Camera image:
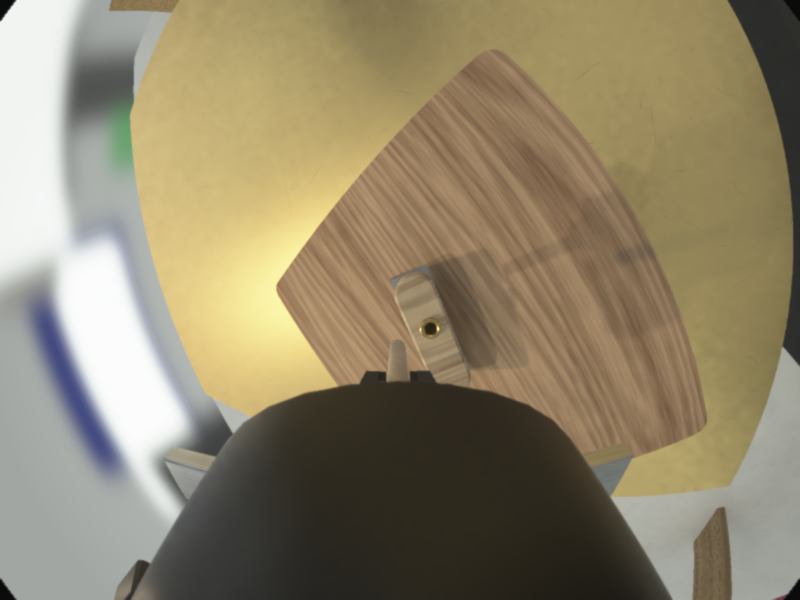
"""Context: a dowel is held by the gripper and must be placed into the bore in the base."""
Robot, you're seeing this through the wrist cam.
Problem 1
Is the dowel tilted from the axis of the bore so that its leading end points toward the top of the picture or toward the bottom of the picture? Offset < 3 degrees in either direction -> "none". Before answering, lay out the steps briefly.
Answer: Leading end at [397, 347]
30 mm back along its center line: [397, 367]
If it were straight, that would be at [393, 368]
The difference has a component of 2.0 px toward the top of the picture
At about 2.12 px/mm, that's 2.0 / 2.12 = 0.9 mm
Its back end leans asin(0.9 / 30) = 2° that way, so its leading end points toward the bottom of the picture
Final answer: none
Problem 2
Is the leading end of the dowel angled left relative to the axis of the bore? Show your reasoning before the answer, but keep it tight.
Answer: Leading end at [397, 347]
30 mm back along its center line: [397, 367]
If it were straight, that would be at [393, 368]
The difference has a component of 4.1 px right
At about 2.31 px/mm, that's 4.1 / 2.31 = 1.8 mm
Its back end leans asin(1.8 / 30) = 3° that way, so its leading end points left
Final answer: yes
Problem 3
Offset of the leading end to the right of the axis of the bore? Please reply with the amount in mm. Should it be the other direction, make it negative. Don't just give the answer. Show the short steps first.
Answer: Leading end at [397, 347], bore at [430, 329]
Gap along the axis ≈ 45.1 mm
Pushed straight in, it lands at [401, 325]
Its miss has a component of 29.4 px left
Scale that way ≈ 1.49 px/mm
Offset = 29.4 / 1.49 = 19.7 mm
Final answer: -19.7
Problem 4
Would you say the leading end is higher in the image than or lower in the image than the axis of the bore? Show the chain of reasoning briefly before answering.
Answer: Leading end at [397, 347], bore at [430, 329]
Gap along the axis ≈ 45.1 mm
Pushed straight in, it lands at [401, 325]
Its miss has a component of 3.4 px toward the top of the picture
Scale that way ≈ 1.44 px/mm
Offset = 3.4 / 1.44 = 2.4 mm
Final answer: higher
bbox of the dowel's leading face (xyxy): [389, 339, 405, 354]
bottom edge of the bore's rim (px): [430, 335]
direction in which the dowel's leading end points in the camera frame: [-0.01, -0.14, 0.99]
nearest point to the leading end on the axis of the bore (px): [435, 351]
